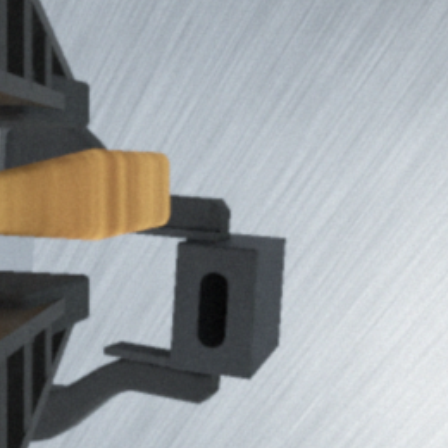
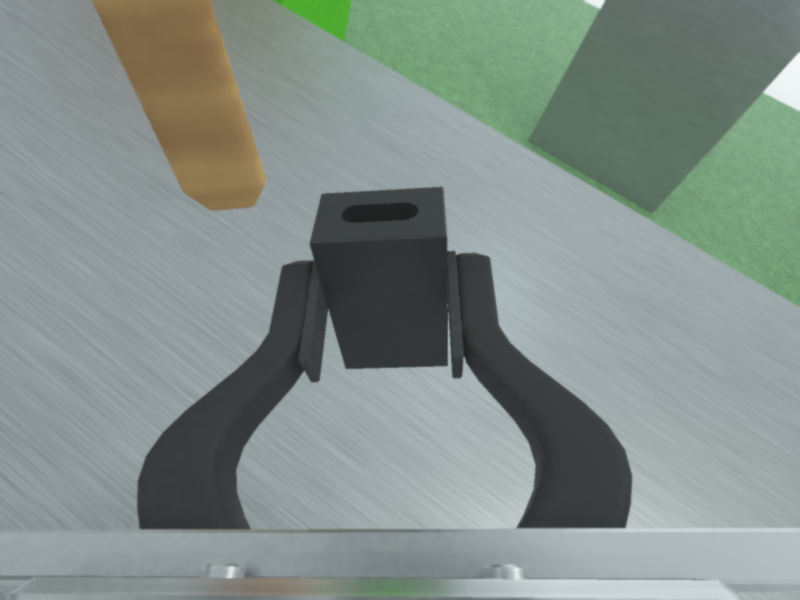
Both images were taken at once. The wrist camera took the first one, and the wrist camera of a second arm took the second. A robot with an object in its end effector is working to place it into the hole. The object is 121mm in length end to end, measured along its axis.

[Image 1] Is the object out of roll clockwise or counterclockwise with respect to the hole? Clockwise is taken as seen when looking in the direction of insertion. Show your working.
Across its leading end, its midline runs from (163, 166) to (163, 210)
Matched to the hole, that would run from (164, 167) to (161, 210)
So it's rolled about 3° counterclockwise
Answer: counterclockwise
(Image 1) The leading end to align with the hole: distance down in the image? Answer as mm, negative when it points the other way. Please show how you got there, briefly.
Leading end at (163, 188), hole at (212, 310)
Gap along the axis ≈ 9.8 mm
Pushed straight in, it lands at (175, 188)
Its miss has a component of 120.9 px up in the image
Scale that way ≈ 4.98 px/mm
Offset = 120.9 / 4.98 = 24.3 mm
Answer: 24.3
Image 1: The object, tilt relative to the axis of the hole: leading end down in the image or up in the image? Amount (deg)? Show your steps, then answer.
Leading end at (163, 188)
50 mm back along its center line: (75, 196)
If it were straight, that would be at (74, 191)
The difference has a component of 5.2 px down in the image
At about 6.99 px/mm, that's 5.2 / 6.99 = 0.7 mm
Its tail end leans asin(0.7 / 50) = 1° that way, so its leading end points up in the image
Answer: up, 1°
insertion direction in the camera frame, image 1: [0.38, 0.01, 0.92]
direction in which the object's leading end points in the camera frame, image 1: [0.38, 0.00, 0.92]
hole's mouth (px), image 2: (379, 212)
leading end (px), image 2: (232, 204)
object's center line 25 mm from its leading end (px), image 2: (169, 45)
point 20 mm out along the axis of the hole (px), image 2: (365, 112)
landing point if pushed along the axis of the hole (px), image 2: (250, 248)
